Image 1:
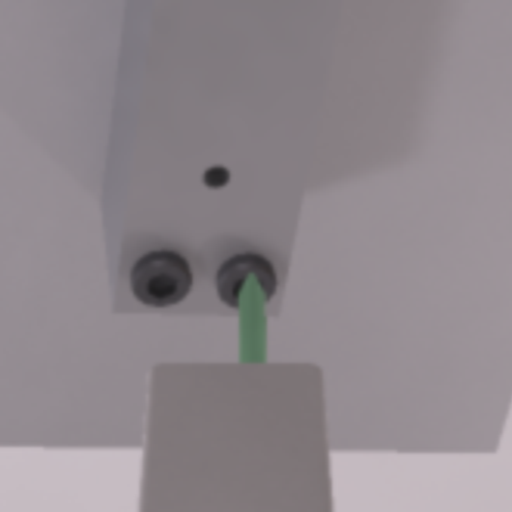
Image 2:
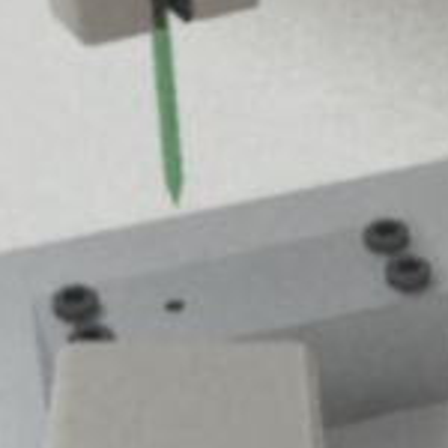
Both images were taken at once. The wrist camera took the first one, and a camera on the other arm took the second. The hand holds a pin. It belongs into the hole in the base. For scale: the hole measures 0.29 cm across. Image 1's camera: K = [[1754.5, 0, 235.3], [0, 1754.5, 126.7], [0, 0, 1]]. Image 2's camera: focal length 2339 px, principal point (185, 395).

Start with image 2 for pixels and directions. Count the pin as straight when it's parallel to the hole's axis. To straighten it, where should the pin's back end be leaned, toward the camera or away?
It should be leaned toward the camera.
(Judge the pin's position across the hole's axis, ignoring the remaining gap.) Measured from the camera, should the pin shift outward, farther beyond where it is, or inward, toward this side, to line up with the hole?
Outward
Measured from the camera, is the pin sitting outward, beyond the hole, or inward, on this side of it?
Inward
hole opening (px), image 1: (216, 177)
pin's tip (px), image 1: (251, 273)
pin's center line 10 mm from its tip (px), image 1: (252, 339)
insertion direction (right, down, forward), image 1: [-0.13, -0.56, 0.82]
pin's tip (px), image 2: (176, 206)
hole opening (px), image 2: (174, 306)
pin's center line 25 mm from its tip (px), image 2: (160, 33)
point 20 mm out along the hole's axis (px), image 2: (164, 187)
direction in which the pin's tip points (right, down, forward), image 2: [0.08, 0.84, 0.53]
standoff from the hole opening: 17 mm
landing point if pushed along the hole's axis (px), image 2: (184, 309)
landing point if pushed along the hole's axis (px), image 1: (229, 169)
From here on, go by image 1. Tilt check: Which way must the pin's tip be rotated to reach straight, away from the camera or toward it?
The tip must be rotated 3° toward the camera.
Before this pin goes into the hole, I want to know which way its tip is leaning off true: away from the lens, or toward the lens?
Away from the lens
